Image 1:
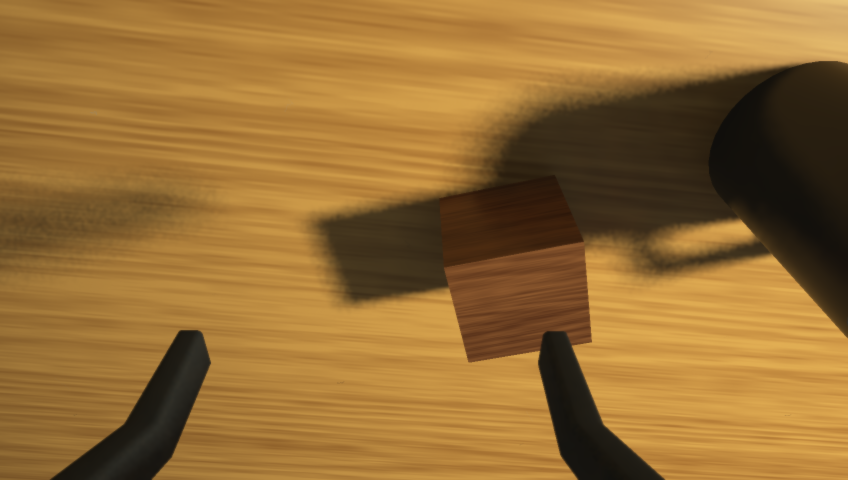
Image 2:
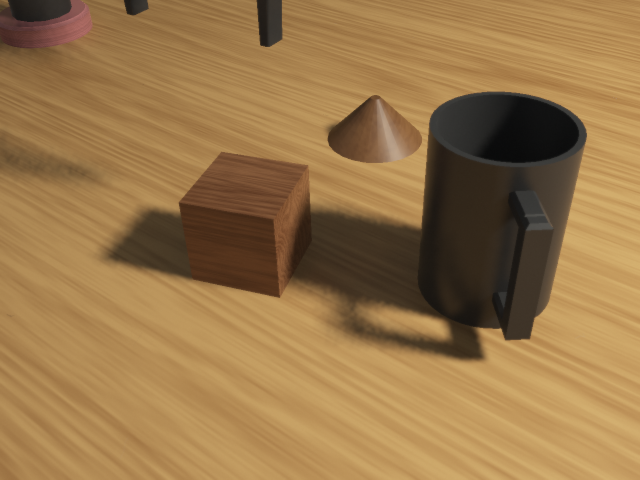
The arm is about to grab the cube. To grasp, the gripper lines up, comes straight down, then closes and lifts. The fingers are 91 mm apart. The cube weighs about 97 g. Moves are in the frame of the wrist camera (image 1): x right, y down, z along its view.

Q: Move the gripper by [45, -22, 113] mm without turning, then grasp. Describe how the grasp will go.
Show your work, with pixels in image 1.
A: Open fingertips: [393, 256] and [584, 257]
Their height above the table: 14 mm
Way in: clear.
The fingers overlap it by 40 mm from their tips.
Width at the pads: 57 mm
Once gripped, the pads press on it about 10° from head-on.
Weight: about 97 g
Center of mass: [512, 267], 4 mm horizontally from the middle of where it's gripped
The pads can hold that.
Answer: It's held firmly, and lifts cleanly.
